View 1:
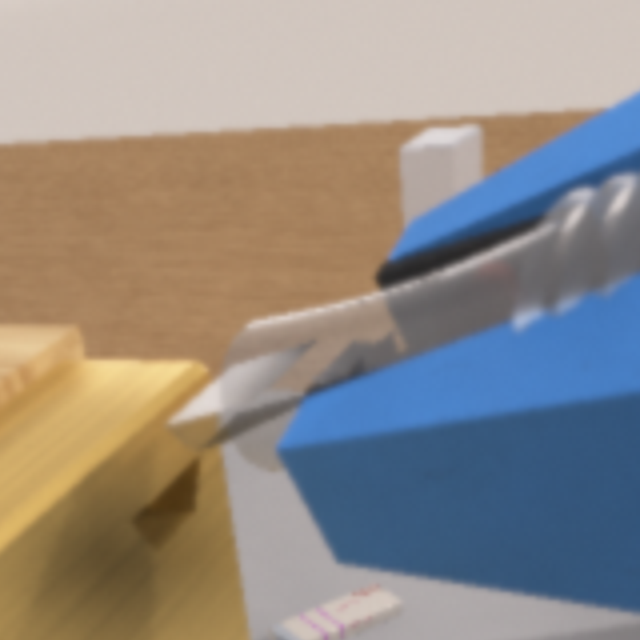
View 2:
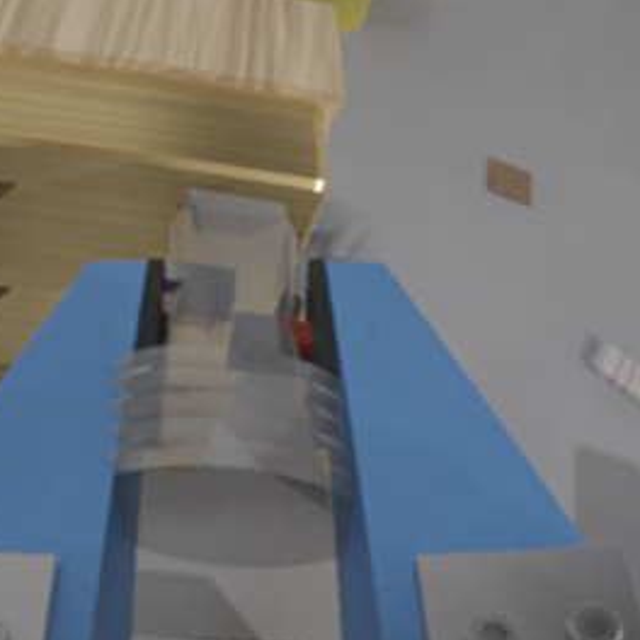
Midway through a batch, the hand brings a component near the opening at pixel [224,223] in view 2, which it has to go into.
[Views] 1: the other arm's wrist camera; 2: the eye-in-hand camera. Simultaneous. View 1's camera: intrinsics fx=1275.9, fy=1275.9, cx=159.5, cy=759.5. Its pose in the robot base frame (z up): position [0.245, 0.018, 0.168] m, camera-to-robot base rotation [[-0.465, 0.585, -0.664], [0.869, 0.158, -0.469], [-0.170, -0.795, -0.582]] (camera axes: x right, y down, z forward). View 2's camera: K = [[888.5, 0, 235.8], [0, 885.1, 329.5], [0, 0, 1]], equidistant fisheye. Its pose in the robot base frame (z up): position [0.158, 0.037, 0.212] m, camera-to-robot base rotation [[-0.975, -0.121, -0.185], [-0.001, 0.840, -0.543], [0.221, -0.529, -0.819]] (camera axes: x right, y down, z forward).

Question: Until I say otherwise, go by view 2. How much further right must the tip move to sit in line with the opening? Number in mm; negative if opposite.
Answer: -1.4

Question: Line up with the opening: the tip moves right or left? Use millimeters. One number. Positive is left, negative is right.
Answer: +1.4

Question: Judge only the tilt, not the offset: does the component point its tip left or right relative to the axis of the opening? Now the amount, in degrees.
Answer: 0°

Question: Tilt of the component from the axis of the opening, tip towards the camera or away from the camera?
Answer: Away

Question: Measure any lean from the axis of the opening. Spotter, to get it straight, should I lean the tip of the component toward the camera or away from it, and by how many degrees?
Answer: Toward the camera, 17°

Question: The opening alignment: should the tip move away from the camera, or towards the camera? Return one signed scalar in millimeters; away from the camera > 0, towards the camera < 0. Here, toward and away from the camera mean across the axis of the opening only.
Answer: +11.4

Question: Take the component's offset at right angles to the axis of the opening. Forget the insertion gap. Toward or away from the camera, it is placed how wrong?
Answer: Too much toward the camera
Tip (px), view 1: [204, 414]
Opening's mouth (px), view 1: [171, 509]
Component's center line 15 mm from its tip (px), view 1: [329, 379]
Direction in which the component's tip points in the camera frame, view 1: [-0.75, 0.04, 0.66]
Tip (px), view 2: [234, 207]
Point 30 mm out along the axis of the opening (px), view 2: [222, 394]
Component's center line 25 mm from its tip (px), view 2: [232, 319]
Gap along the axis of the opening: 6.5 mm
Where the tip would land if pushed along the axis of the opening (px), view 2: [234, 173]
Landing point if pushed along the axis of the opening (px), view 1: [148, 412]
